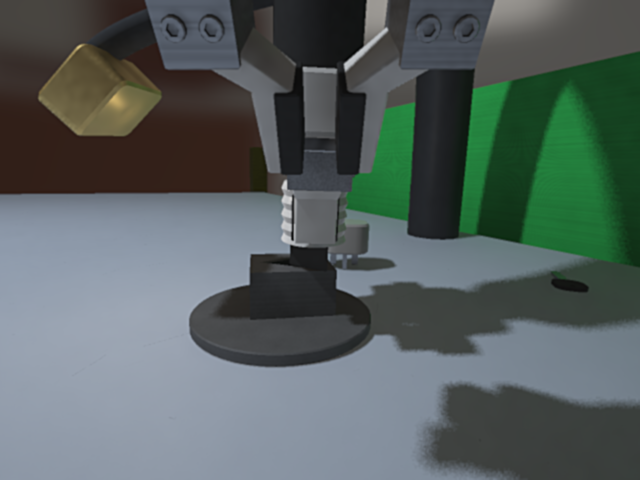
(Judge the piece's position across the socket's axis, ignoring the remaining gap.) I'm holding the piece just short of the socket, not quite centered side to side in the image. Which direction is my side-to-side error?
Rightward.

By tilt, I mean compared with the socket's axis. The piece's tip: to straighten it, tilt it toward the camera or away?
Toward, by 5°.

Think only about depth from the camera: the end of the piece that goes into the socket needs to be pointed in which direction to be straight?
Toward the camera

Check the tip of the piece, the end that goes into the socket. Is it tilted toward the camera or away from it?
Away from it

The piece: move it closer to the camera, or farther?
Farther
